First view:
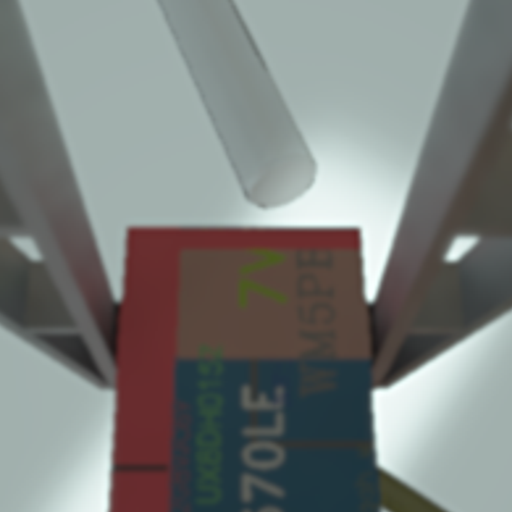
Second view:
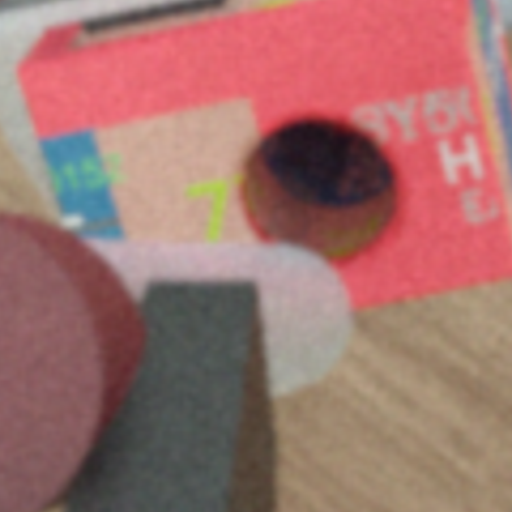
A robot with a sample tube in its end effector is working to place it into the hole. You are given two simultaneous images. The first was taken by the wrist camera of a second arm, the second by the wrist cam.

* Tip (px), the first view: [283, 185]
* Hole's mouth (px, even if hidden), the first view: [262, 311]
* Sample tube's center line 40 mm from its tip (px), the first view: [203, 19]
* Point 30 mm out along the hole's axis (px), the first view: [261, 153]
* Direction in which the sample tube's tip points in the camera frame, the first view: [0.34, 0.84, -0.42]
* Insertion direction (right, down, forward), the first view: [0.00, 0.91, -0.42]
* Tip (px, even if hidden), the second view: [281, 317]
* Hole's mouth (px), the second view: [317, 196]
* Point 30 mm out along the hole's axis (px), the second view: [287, 310]
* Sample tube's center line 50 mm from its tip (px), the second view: [169, 336]
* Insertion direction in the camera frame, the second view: [-0.03, -0.41, 0.91]
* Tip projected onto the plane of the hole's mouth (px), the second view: [303, 234]
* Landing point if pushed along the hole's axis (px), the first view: [285, 304]
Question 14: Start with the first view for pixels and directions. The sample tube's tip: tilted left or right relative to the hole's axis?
Right
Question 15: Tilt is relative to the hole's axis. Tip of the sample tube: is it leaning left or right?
Right.
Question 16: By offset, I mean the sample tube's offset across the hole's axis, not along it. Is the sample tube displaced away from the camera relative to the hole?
No
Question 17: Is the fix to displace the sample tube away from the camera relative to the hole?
Yes
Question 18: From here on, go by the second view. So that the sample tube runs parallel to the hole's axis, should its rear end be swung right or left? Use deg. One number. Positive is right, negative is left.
+8
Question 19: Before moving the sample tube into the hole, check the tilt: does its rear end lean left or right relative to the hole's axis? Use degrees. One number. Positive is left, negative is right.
+8
